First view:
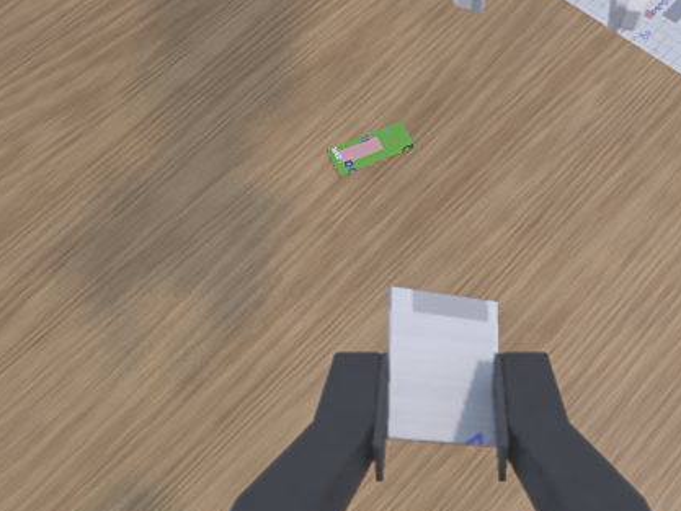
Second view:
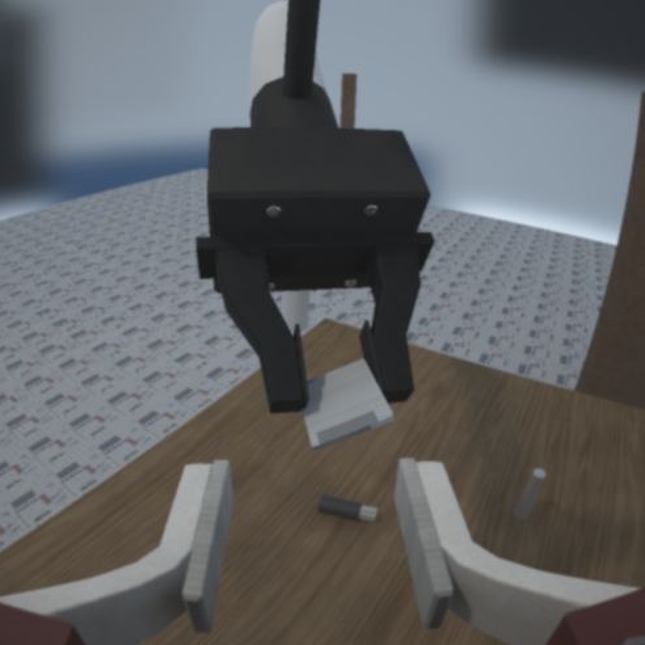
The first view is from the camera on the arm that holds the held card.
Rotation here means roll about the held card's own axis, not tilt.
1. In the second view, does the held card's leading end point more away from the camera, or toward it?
Toward

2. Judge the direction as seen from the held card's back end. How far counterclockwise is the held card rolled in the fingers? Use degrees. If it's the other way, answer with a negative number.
-21

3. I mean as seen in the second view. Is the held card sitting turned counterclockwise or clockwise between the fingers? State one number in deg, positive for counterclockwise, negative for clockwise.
+21

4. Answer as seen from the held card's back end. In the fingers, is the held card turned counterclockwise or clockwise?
Clockwise
